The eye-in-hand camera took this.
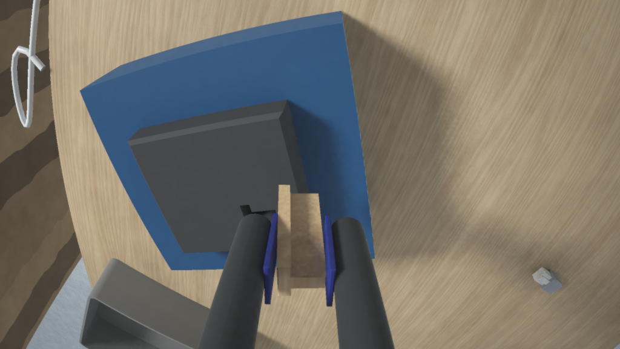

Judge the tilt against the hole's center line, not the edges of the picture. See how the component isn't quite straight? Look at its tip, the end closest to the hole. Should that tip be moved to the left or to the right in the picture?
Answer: Right
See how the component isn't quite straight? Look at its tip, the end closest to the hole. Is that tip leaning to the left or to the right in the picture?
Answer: Left
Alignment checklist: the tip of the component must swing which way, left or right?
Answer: right
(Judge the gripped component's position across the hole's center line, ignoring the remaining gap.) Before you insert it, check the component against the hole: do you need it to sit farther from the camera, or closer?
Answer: Farther
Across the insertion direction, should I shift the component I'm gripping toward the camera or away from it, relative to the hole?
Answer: I should shift it away from the camera.
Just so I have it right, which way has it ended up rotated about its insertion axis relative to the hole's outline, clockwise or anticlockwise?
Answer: Clockwise
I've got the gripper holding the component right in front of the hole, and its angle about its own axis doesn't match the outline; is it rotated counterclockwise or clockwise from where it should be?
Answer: It's rotated 14° clockwise from where it should be.
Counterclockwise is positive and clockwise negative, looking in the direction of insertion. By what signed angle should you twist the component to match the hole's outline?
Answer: +14°
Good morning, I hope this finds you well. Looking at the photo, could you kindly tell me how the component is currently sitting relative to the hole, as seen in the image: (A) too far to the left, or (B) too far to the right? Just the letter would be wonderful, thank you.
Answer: B
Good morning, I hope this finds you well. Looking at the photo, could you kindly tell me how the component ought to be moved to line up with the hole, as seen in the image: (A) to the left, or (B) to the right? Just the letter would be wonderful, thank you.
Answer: A
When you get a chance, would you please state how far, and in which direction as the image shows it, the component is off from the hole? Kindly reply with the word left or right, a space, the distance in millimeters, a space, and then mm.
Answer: right 14.4 mm
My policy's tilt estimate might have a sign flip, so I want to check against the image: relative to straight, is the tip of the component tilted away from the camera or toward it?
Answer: The tip is tilted toward the camera.
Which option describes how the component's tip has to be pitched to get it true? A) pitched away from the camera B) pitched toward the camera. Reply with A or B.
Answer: A
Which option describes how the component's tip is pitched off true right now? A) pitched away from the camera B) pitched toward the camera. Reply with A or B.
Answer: B
